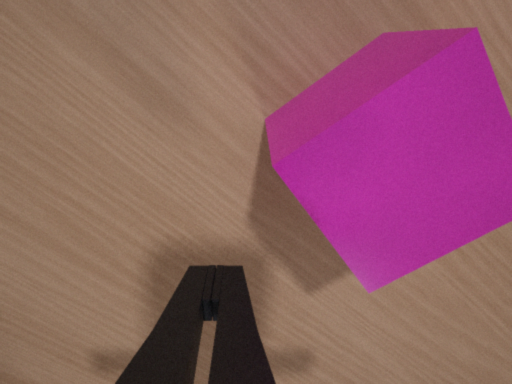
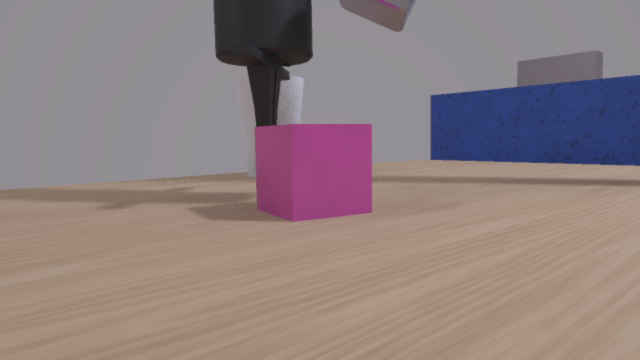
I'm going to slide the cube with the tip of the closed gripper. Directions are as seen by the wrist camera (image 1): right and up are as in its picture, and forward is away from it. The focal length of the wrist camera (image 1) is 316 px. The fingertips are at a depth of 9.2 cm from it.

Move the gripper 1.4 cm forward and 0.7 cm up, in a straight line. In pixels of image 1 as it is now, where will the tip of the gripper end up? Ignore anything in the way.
[221, 243]

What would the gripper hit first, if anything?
Nothing

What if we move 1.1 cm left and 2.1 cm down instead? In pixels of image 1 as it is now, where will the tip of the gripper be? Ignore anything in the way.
[179, 346]

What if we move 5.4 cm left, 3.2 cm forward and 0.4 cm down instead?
[89, 264]

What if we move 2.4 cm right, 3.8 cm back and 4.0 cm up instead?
[332, 100]

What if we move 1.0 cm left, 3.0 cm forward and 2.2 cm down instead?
[201, 311]

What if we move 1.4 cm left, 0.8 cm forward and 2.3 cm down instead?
[175, 341]
